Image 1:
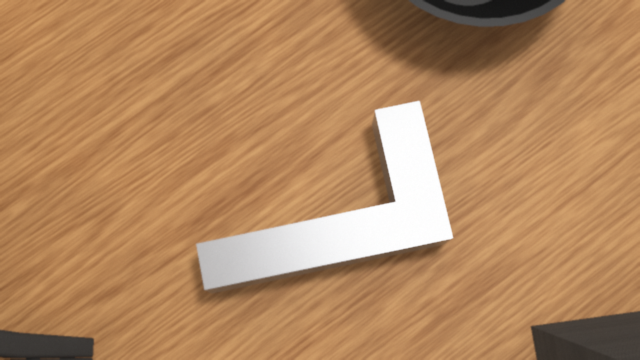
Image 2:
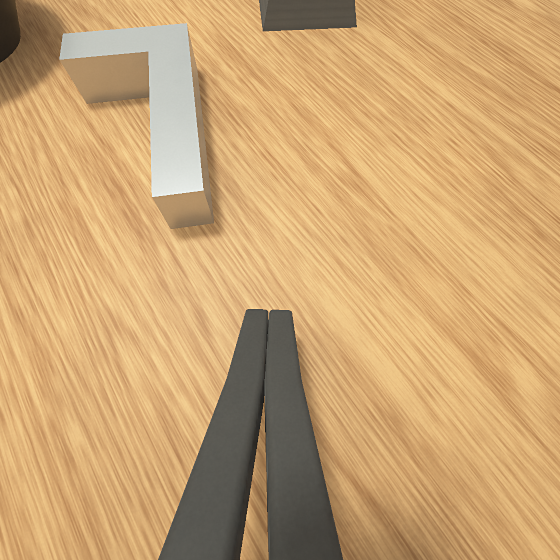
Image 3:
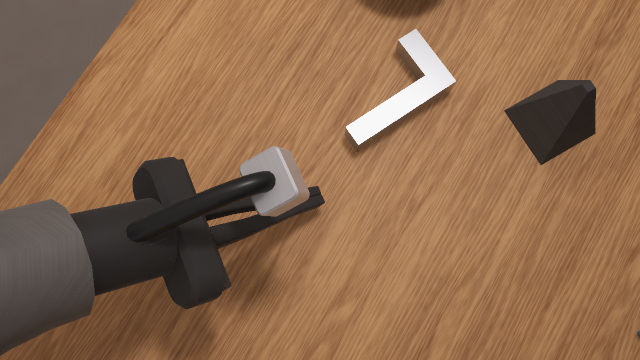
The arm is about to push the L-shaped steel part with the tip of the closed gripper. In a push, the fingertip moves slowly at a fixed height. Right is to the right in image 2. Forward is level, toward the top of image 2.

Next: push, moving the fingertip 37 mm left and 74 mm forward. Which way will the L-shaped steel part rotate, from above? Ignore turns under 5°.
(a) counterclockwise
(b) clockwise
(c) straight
c
